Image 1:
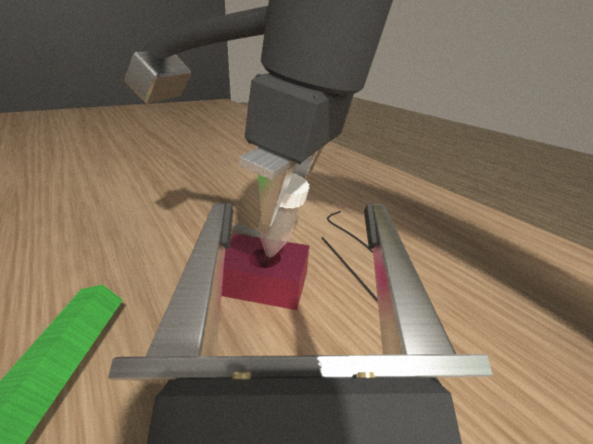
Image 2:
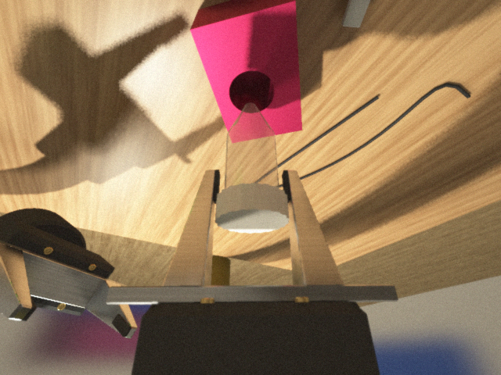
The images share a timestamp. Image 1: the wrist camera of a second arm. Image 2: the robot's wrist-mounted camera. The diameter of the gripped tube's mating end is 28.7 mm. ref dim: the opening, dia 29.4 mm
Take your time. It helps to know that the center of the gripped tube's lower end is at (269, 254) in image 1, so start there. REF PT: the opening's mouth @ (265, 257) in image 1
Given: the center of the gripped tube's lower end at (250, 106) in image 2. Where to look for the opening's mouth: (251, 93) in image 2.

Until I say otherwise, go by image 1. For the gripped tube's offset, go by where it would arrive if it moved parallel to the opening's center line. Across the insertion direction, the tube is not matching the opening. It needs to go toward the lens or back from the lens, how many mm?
Back from the lens, 3.4 mm.
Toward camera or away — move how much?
3.4 mm away from the camera.
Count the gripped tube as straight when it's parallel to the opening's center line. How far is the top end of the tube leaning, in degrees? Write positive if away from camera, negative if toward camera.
-6°
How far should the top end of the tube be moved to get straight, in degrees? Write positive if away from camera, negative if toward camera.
+6°
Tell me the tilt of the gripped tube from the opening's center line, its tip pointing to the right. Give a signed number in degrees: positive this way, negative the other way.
-9
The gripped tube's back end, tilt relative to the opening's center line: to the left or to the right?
Right
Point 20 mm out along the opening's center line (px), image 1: (264, 240)
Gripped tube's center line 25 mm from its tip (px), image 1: (274, 233)
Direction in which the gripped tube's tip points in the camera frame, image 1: [-0.22, 0.78, 0.58]
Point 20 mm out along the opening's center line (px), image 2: (252, 111)
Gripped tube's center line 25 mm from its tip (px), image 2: (250, 137)
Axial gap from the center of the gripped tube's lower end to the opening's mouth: 6.7 mm
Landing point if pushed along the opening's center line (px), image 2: (250, 101)
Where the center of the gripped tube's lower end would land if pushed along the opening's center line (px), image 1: (269, 260)
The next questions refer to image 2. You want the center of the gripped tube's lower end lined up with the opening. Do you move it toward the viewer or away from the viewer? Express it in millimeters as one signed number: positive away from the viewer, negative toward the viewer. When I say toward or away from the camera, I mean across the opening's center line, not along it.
-5.4
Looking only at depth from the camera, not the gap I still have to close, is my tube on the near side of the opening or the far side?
It's on the far side.
